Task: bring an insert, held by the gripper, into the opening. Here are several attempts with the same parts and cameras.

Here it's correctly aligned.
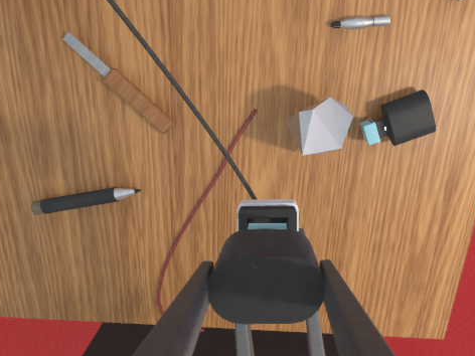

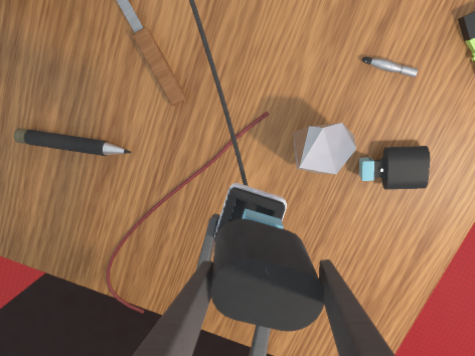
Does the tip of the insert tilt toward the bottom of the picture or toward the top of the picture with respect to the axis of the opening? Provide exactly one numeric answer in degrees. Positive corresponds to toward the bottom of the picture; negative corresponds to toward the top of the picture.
-10.5
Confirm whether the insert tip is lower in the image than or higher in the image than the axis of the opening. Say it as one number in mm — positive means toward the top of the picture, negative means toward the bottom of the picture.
-1.8
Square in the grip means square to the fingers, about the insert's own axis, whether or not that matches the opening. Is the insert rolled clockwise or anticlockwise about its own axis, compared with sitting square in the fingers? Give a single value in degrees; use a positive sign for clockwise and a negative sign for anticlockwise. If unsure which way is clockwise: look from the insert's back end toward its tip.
20.1
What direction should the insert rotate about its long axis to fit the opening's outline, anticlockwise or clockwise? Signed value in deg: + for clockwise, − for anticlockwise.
-1.0
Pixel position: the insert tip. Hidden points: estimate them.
x=256, y=230
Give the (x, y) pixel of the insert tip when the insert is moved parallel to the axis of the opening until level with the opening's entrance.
x=257, y=227
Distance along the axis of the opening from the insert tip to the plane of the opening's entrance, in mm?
Hard to tell when looking along the axis: about 0 to 12 mm. A side view would help.

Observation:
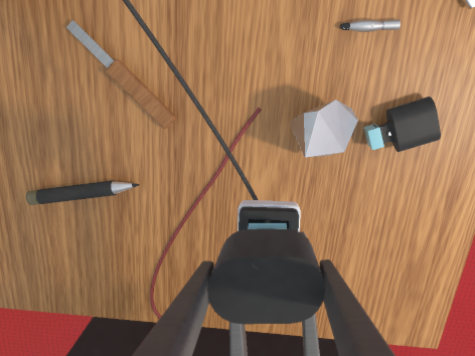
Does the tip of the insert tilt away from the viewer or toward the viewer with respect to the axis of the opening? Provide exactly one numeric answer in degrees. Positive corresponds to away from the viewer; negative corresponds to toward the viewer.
0.0
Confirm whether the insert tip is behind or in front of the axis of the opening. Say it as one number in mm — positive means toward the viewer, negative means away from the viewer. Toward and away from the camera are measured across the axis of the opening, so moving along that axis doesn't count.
-0.2
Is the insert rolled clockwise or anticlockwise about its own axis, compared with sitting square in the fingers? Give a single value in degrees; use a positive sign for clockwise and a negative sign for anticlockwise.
0.0
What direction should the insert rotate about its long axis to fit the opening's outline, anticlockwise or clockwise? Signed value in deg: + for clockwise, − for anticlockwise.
2.7
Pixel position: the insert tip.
x=267, y=240
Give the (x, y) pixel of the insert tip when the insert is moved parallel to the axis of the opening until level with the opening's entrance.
x=267, y=240
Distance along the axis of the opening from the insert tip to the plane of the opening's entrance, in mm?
0.2 mm

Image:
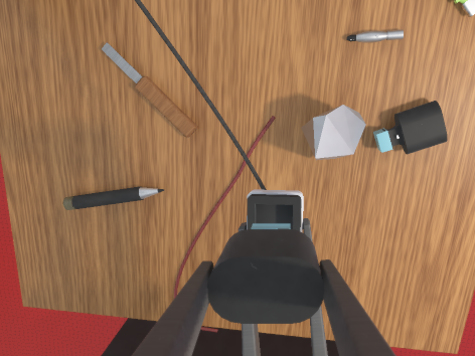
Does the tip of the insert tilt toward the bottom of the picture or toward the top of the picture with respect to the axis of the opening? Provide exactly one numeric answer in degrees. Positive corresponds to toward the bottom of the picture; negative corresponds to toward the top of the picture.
-3.0
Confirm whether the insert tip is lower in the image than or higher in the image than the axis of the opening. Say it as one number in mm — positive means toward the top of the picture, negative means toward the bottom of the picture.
-5.6
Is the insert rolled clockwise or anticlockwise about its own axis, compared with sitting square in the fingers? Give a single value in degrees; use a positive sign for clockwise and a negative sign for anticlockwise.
-0.1
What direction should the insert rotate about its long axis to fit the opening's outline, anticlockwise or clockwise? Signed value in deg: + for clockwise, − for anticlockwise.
1.4
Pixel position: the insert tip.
x=271, y=241
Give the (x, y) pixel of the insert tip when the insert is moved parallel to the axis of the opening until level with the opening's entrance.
x=274, y=232
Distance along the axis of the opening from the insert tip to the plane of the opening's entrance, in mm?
Hard to tell when looking along the axis: about 4 to 29 mm. A side view would help.

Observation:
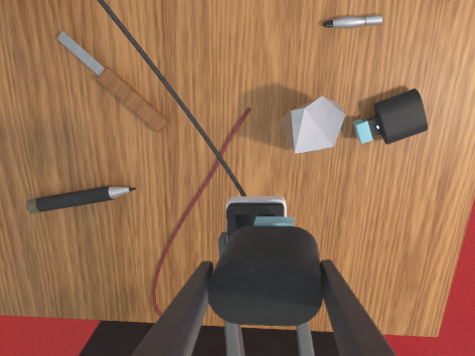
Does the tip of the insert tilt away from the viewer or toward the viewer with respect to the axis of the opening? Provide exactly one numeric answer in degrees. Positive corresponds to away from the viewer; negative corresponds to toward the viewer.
-4.9
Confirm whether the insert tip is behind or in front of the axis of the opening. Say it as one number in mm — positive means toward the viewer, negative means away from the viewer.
3.3
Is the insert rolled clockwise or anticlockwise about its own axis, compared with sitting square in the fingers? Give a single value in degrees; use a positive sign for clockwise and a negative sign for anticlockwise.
-0.2
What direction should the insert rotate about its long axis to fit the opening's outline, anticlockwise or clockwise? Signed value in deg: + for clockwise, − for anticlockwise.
0.0
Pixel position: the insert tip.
x=275, y=233
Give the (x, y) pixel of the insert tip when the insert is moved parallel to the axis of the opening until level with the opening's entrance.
x=275, y=229
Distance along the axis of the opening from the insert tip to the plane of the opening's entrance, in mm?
9.3 mm

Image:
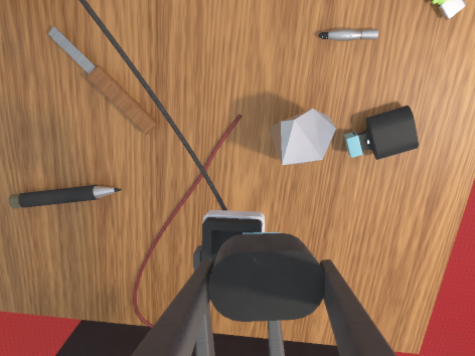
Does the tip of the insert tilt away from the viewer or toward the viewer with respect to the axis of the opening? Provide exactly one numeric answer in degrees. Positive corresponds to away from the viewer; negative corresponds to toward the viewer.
6.9
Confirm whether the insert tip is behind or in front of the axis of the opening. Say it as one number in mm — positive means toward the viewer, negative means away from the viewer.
4.8
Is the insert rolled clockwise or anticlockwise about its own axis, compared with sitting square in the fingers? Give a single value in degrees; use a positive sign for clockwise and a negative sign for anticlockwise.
-0.2
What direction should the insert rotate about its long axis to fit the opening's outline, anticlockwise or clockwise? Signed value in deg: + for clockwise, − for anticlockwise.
3.2
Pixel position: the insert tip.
x=261, y=250
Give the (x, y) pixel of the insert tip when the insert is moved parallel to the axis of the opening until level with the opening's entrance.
x=261, y=248
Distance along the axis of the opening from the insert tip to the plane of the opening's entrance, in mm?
3.2 mm

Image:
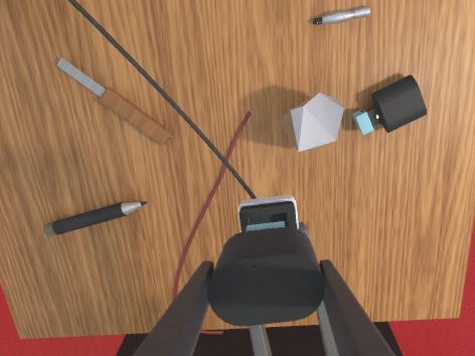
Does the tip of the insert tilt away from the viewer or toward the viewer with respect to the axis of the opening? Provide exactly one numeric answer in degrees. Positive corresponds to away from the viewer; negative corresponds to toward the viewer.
0.0
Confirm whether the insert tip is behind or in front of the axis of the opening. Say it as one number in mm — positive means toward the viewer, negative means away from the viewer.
0.4
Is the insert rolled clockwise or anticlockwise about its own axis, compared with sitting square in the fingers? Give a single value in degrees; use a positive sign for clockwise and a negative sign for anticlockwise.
-6.2
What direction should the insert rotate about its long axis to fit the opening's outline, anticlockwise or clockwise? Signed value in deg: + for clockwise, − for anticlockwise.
0.0
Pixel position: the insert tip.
x=267, y=240
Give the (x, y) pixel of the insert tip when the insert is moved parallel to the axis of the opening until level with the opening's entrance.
x=268, y=233
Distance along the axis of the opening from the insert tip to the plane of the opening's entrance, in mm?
15.8 mm

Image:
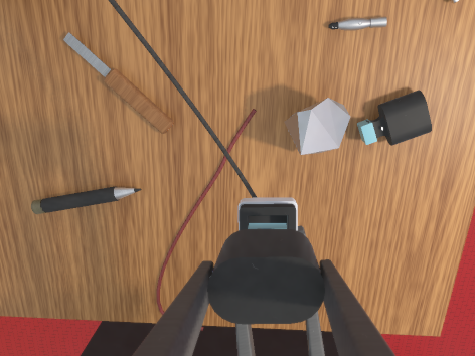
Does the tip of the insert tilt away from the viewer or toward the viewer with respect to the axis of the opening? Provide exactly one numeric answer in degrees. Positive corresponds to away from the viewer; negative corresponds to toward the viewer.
0.0
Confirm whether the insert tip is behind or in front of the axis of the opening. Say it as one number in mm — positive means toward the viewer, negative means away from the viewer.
-0.1
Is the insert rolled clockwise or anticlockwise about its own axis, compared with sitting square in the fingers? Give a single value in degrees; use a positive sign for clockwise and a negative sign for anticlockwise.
0.0
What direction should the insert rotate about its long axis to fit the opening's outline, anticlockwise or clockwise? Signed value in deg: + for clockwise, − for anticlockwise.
0.0
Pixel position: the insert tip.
x=267, y=240
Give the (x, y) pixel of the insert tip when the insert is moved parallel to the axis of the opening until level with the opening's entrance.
x=267, y=235
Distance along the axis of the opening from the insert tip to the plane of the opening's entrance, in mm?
11.1 mm
